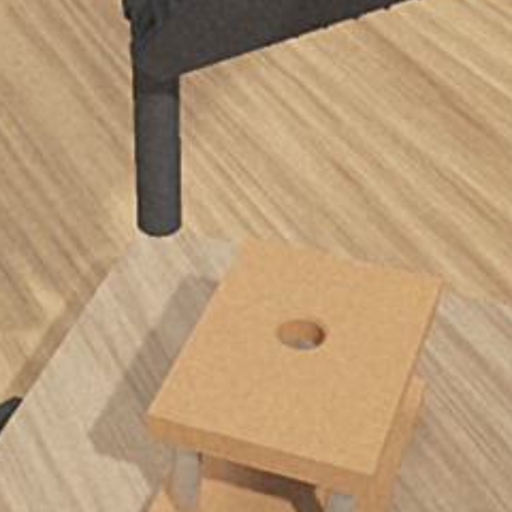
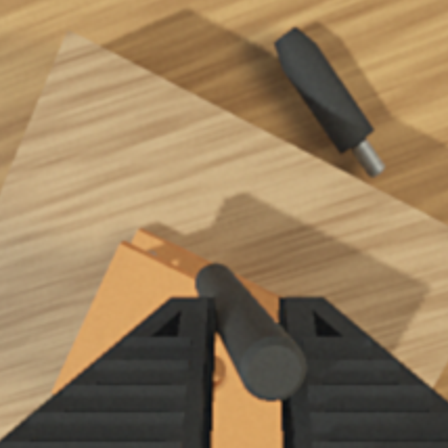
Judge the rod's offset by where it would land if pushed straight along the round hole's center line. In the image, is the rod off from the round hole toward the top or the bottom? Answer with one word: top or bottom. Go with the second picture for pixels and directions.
top
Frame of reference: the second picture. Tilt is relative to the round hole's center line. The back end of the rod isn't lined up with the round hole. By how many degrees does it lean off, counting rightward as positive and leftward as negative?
+10°
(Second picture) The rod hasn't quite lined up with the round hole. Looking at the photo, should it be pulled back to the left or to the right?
It should be pulled back to the left.
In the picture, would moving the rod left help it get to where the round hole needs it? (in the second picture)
Yes
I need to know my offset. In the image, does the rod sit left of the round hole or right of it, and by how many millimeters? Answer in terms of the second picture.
Right of it, 3 mm
